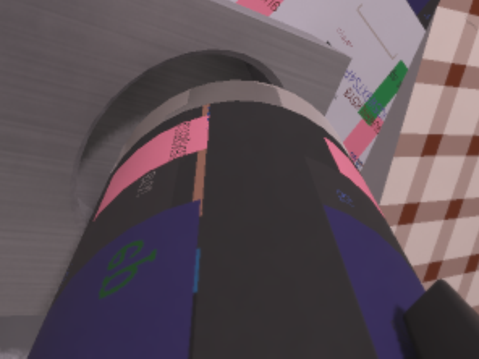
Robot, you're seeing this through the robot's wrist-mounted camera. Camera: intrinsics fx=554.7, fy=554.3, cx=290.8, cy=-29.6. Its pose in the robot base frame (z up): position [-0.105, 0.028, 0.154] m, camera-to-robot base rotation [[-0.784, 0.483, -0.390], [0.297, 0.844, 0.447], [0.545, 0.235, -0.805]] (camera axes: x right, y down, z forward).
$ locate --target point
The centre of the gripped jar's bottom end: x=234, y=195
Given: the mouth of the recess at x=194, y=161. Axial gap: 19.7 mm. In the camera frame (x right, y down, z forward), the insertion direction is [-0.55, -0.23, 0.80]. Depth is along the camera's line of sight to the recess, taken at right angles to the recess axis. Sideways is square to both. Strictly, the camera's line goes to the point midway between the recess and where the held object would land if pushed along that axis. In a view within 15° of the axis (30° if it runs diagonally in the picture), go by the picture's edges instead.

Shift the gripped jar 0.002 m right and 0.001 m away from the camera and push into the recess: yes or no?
No. That move goes the wrong way. Tilt the gripped jar's tail end 16 deg right and 23 deg away from the camera, pivoting on its leading end. Shift the gripped jar 0.002 m left and 0.001 m away from the camera. Then guide it straight in.

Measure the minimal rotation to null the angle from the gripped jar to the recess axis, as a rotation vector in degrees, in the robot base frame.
[-20, -20, 0]

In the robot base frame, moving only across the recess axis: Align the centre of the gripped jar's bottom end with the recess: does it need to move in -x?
no
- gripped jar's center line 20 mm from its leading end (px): x=236, y=244
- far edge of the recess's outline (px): x=243, y=221
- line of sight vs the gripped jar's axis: 27 deg
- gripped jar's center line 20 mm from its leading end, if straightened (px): x=279, y=250
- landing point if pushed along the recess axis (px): x=199, y=153
